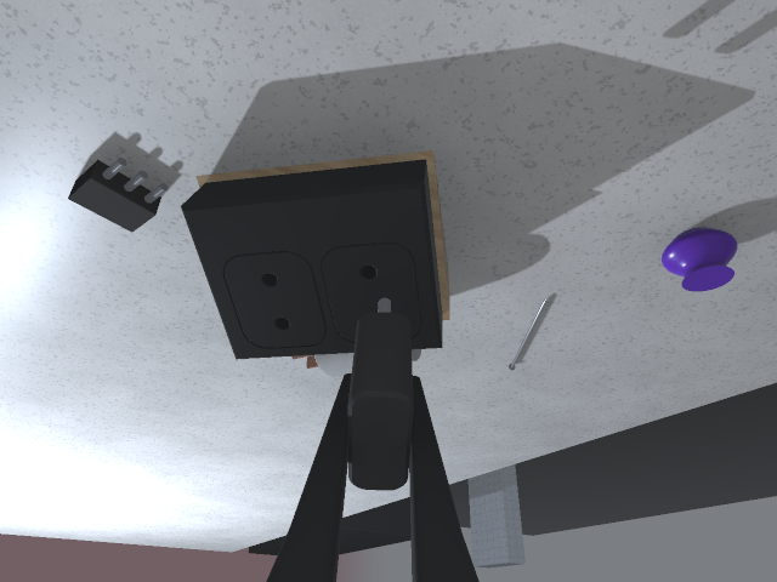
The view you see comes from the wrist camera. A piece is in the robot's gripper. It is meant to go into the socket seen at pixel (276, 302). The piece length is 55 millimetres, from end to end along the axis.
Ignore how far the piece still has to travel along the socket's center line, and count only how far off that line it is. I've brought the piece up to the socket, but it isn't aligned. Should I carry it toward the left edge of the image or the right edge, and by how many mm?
The left edge, 38.9 mm

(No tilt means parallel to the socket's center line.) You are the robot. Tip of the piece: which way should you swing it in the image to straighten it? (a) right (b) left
a

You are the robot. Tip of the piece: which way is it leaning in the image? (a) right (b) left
b

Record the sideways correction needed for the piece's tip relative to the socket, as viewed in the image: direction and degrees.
Right, 4°

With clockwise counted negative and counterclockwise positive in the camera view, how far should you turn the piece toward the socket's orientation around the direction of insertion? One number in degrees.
+10°

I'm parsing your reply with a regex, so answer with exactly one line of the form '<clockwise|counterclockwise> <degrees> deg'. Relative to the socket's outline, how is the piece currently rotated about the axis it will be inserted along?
clockwise 10 deg

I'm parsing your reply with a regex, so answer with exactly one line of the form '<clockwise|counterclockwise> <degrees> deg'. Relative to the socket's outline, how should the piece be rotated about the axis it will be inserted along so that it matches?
counterclockwise 10 deg

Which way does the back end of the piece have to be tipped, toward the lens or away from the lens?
Away from the lens

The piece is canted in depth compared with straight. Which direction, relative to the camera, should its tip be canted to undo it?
Toward the camera
